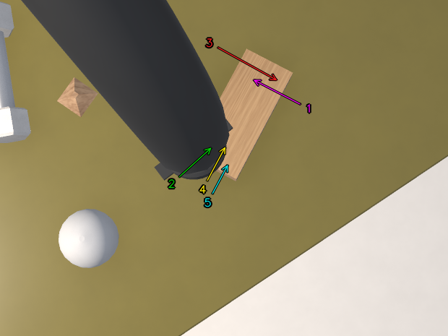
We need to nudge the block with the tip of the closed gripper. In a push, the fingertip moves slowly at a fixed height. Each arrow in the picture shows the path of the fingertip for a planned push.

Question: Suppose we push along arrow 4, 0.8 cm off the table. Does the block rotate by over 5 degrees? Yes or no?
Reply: No
